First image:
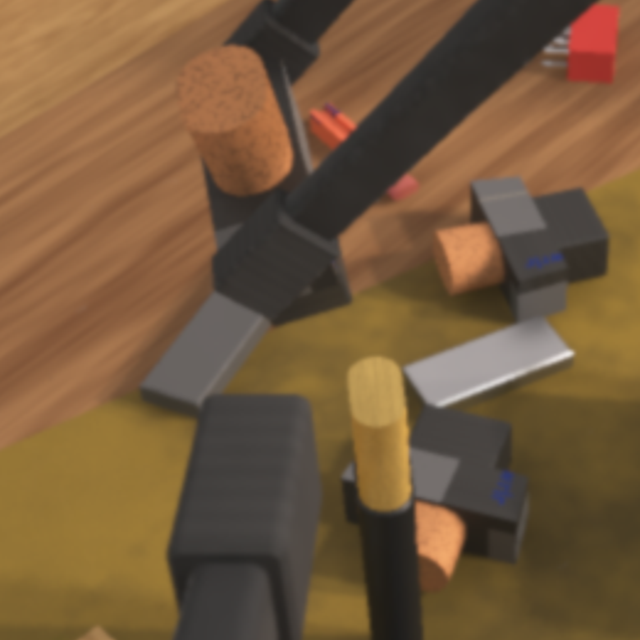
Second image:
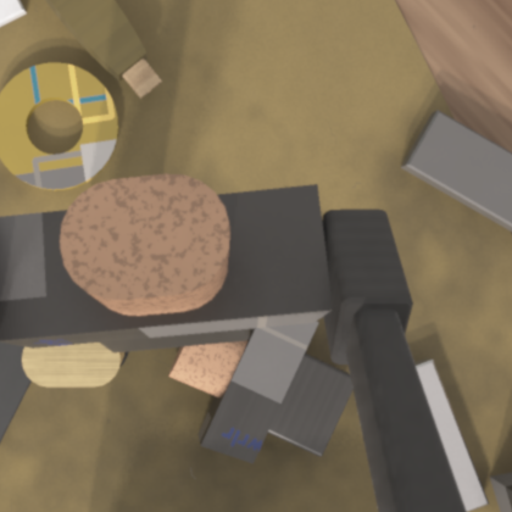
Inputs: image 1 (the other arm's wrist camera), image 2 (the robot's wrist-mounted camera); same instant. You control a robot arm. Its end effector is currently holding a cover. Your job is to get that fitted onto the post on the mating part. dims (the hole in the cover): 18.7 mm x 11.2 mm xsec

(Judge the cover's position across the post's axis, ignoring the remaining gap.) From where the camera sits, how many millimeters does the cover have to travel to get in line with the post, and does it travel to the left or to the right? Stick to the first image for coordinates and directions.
10.8 mm, to the right

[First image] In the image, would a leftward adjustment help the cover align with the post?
No

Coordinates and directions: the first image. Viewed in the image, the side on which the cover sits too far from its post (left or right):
Left

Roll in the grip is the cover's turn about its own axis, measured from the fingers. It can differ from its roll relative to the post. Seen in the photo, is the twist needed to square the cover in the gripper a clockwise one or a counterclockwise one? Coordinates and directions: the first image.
It's a clockwise twist.

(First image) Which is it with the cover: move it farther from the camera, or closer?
Move it closer to the camera, 18.2 mm.

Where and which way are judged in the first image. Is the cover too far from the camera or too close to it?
Too far from the camera, by 18.2 mm.

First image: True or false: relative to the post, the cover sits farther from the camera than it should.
True

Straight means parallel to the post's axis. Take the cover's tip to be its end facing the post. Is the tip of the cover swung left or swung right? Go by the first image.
It's swung right.

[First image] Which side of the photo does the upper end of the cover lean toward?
The left.

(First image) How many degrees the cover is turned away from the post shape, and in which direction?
5° counterclockwise

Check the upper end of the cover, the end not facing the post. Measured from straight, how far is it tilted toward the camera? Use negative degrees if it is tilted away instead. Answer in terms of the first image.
6°
